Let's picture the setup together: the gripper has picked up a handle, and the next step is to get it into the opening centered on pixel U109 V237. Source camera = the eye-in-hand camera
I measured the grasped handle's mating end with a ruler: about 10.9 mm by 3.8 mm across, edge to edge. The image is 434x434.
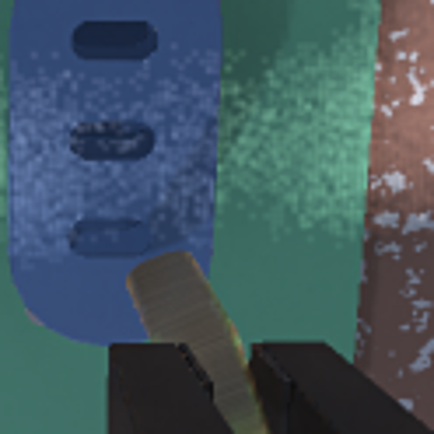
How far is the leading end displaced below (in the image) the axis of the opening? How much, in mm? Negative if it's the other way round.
3
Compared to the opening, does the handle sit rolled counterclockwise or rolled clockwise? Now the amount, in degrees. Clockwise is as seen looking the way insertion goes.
24 deg counterclockwise
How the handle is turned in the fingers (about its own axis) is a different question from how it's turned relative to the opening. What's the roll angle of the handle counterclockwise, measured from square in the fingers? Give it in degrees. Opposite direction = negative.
24
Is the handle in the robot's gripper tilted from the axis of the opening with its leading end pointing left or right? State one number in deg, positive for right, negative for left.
-4
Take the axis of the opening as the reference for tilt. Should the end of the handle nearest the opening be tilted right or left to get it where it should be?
right
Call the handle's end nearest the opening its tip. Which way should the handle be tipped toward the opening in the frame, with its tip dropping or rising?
dropping
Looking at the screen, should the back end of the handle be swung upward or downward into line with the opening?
upward
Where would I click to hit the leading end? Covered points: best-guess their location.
[156, 263]
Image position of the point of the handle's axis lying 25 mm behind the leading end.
[184, 318]
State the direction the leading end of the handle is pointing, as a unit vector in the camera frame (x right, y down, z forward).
[0.03, -0.32, 0.95]
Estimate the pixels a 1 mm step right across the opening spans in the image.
6.5
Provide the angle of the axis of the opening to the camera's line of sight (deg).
14
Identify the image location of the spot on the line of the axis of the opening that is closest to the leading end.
[110, 242]
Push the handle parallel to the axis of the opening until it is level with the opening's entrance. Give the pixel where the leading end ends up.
[154, 258]
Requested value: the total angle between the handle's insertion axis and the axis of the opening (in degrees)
5
